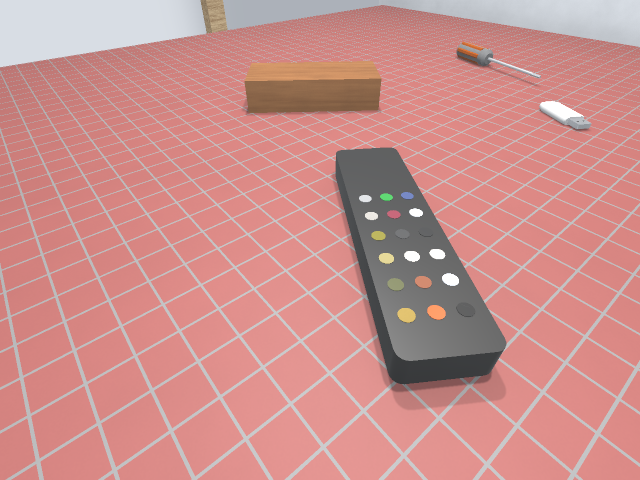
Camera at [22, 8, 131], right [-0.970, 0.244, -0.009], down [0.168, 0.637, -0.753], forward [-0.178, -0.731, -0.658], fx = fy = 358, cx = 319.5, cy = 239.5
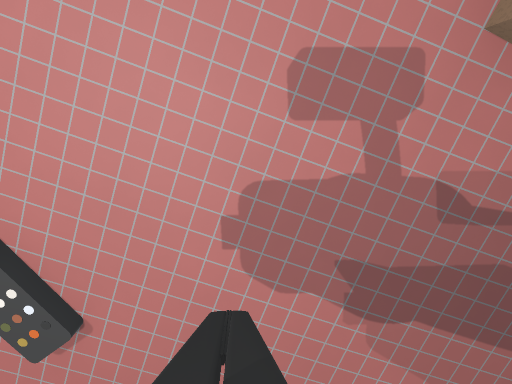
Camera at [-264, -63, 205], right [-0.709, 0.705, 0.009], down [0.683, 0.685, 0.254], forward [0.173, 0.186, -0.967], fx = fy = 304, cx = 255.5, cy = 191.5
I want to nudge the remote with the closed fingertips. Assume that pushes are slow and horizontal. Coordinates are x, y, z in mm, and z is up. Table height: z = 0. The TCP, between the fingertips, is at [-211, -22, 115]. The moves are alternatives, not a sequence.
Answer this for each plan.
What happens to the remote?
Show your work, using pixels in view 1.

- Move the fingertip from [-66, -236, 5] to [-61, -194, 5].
Center of mass: [393, 231]
Path: [354, 143] to [366, 170]
Looking along the push, its line passes 1 mm left of the center of mass.
That leaves almost no lever to turn it.
Answer: It slides along with almost no turn.

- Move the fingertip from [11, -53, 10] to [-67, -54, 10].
Center of mass: [393, 231]
Path: [311, 380] to [502, 332]
Looking along the push, its line passes 71 mm right of the center of mass.
Pushing on the right turns it counterclockwise.
Answer: It slides, and turns counterclockwise by about 25° (seen from above).

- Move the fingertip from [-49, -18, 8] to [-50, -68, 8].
Center of mass: [393, 231]
Path: [522, 444] to [444, 316]
The line of the push goes through the center of mass.
That leaves almost no lever to turn it.
Answer: It slides along with almost no turn.
